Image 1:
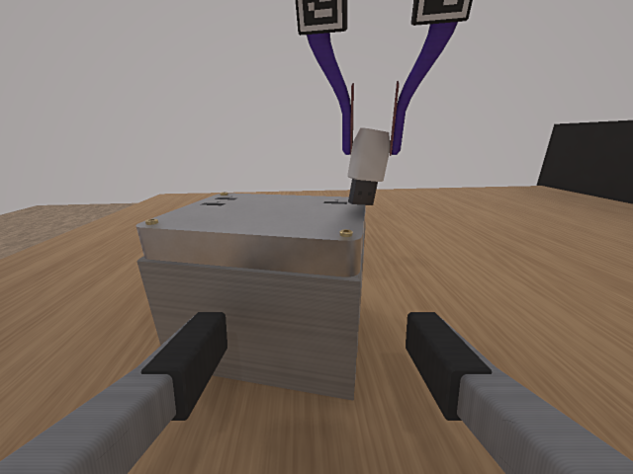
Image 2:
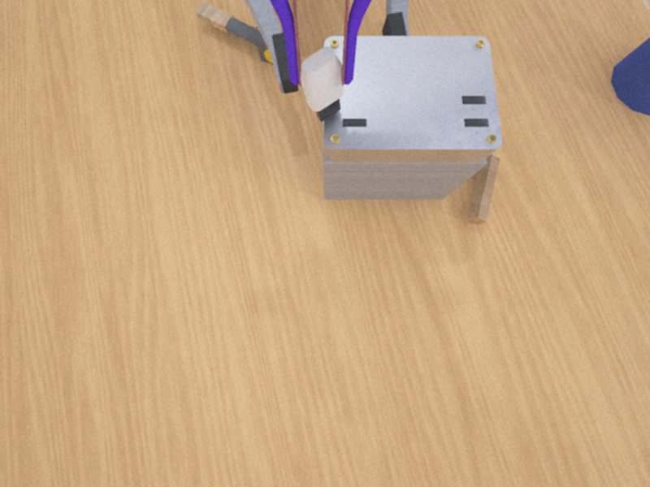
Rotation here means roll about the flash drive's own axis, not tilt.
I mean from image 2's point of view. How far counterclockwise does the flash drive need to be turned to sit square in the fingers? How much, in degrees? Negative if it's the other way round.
-31
